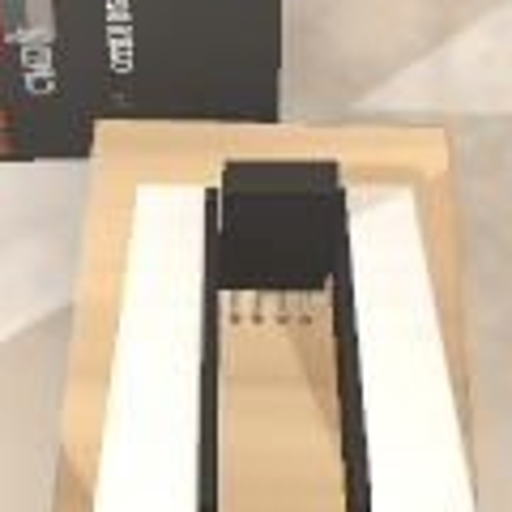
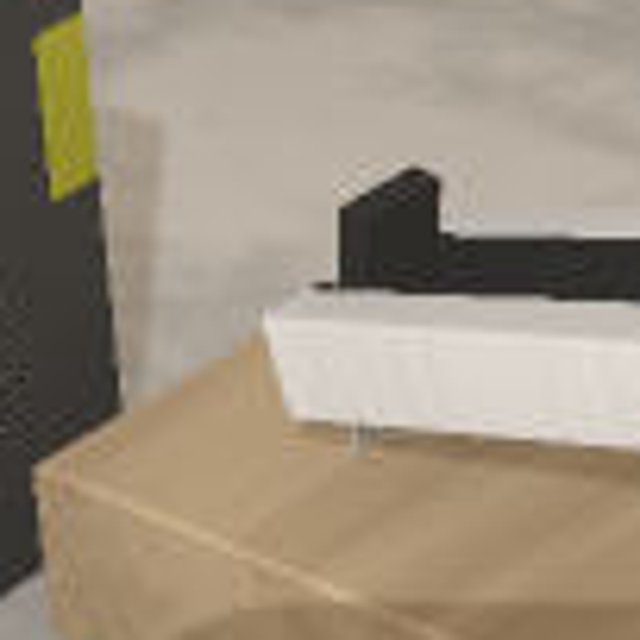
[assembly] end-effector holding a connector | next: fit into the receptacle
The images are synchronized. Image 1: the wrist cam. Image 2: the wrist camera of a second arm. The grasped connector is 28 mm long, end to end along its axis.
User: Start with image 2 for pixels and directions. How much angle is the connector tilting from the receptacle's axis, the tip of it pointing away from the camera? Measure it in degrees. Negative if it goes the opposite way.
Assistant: 1.8

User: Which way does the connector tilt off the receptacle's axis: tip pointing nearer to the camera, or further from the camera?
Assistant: further

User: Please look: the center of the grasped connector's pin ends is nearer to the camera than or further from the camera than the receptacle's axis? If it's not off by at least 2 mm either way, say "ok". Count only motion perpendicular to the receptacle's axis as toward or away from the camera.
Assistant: ok

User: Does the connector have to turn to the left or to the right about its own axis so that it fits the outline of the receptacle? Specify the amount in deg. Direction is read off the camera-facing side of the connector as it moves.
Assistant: 1.7° left

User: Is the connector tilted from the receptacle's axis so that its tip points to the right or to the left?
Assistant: left
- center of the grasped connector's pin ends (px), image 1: (269, 307)
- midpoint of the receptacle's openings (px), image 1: (270, 318)
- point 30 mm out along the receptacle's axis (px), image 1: (274, 157)
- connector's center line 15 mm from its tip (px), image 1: (275, 240)
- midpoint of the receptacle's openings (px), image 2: (382, 454)
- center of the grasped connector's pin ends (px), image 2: (379, 437)
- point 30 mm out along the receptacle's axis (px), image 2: (370, 188)
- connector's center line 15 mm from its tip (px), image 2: (386, 309)
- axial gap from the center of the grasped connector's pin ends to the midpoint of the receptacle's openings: 2 mm
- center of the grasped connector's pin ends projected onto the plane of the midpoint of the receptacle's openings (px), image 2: (380, 454)
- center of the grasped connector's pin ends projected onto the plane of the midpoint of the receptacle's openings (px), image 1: (269, 317)

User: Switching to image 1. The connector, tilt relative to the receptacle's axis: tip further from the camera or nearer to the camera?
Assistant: further
